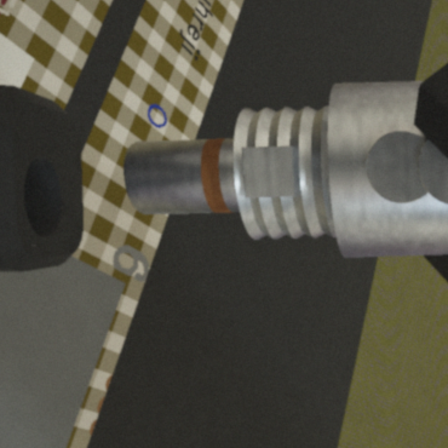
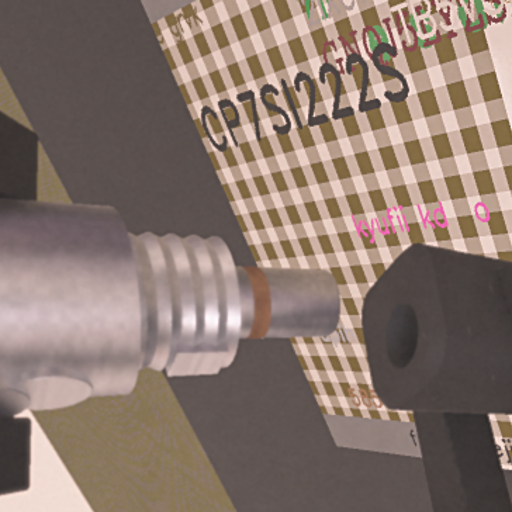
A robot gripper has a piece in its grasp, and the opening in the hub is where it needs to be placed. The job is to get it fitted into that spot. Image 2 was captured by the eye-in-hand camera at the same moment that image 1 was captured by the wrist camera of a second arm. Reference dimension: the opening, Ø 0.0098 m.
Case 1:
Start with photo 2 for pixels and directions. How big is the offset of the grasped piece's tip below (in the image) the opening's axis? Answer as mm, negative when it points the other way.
-3

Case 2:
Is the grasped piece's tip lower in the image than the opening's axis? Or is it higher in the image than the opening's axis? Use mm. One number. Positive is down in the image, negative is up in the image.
-3

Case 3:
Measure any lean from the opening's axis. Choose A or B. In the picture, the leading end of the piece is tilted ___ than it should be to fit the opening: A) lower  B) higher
B

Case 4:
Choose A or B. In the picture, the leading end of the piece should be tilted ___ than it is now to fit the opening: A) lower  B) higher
A

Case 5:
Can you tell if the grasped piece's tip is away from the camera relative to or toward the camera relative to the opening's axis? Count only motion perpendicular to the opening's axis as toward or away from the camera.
away

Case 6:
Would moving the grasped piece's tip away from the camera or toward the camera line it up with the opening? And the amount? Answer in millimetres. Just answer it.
toward, 5 mm
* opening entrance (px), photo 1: (43, 197)
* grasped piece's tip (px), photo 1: (139, 178)
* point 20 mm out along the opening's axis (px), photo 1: (213, 201)
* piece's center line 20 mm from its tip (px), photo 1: (291, 174)
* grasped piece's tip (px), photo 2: (326, 303)
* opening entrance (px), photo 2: (401, 335)
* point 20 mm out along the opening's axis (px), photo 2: (264, 320)
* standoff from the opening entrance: 9 mm
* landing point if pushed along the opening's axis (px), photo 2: (386, 310)
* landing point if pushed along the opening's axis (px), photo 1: (63, 176)
